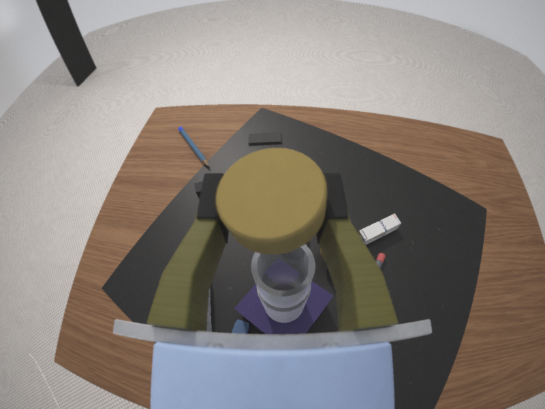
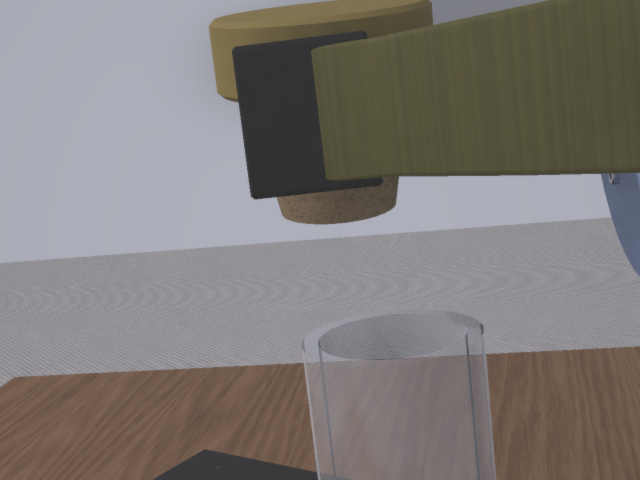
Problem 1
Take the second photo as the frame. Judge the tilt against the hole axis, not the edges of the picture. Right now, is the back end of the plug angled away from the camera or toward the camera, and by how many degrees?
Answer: Toward the camera, 5.9 degrees
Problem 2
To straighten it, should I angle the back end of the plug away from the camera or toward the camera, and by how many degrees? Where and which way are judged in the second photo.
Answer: Away from the camera, 5.9 degrees
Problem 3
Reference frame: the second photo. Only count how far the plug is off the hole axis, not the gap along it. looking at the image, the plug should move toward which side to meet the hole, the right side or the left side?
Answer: the right side
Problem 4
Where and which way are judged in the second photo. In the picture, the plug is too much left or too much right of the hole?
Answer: Too much left
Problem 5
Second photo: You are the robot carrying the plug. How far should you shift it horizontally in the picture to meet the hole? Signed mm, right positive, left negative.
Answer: +8 mm
